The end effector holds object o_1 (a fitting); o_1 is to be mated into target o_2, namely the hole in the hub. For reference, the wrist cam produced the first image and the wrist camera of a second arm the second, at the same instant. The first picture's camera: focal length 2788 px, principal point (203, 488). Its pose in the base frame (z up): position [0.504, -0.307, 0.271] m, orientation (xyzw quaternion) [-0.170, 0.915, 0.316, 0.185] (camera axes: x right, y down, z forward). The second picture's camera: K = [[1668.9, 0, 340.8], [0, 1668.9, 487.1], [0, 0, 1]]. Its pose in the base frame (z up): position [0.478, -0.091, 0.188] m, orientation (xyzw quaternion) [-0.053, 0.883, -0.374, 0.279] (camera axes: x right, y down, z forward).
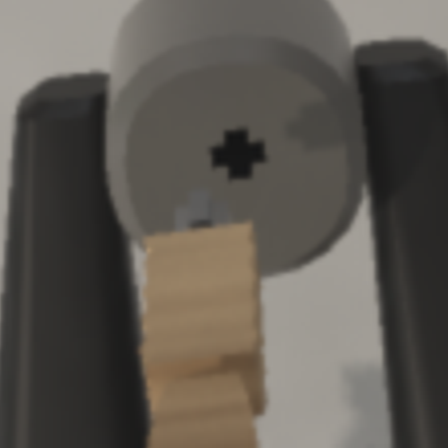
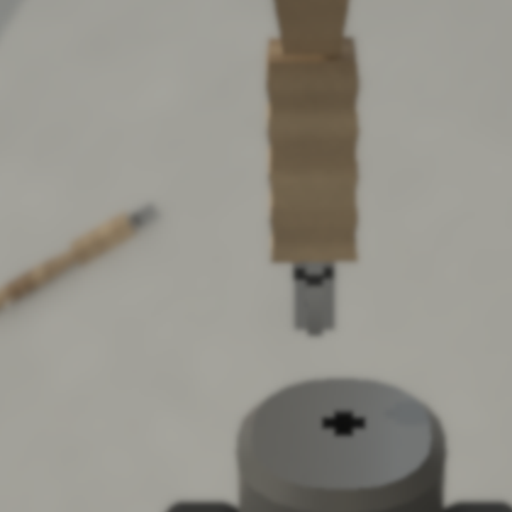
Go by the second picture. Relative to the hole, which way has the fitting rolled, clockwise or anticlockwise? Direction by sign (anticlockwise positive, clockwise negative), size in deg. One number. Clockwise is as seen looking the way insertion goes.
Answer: +2
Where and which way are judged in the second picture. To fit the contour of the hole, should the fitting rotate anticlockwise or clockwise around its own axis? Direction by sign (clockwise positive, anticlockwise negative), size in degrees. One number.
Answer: +2
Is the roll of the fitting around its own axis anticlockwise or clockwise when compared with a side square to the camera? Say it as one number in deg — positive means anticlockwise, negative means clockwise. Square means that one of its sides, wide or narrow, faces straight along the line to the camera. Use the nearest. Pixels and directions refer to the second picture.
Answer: +1
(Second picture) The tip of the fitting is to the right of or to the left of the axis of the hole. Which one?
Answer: Left
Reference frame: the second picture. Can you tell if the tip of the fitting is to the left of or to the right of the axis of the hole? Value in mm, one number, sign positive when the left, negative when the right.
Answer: +2.6
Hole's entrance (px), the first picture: (238, 154)
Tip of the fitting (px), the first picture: (202, 211)
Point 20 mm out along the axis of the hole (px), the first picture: (242, 276)
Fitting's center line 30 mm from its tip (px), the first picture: (205, 421)
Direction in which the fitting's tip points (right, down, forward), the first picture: [0.00, -0.52, 0.86]
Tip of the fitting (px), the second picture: (314, 325)
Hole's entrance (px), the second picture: (344, 423)
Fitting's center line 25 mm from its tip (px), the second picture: (312, 62)
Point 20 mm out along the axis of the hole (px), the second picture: (344, 234)
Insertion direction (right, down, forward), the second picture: [0.00, 0.78, 0.62]
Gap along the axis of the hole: 10.4 mm
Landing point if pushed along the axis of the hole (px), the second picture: (315, 419)
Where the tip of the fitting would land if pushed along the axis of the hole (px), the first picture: (202, 151)
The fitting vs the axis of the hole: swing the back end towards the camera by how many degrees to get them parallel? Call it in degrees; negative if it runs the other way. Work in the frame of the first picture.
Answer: 0
